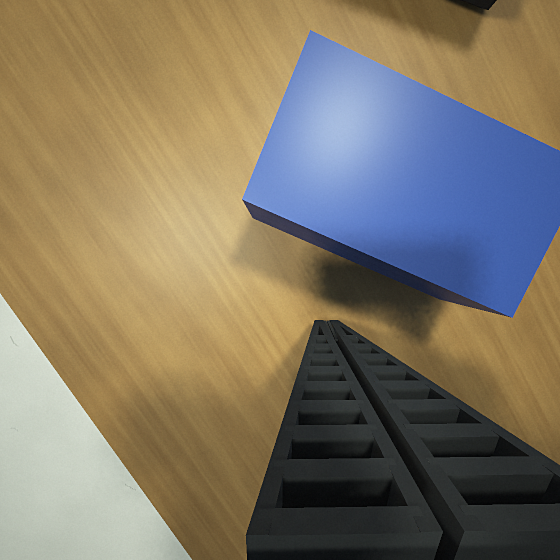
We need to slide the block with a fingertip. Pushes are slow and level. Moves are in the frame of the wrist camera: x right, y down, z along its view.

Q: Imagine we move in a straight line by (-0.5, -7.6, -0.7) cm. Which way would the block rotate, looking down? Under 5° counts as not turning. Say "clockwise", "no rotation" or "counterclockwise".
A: clockwise
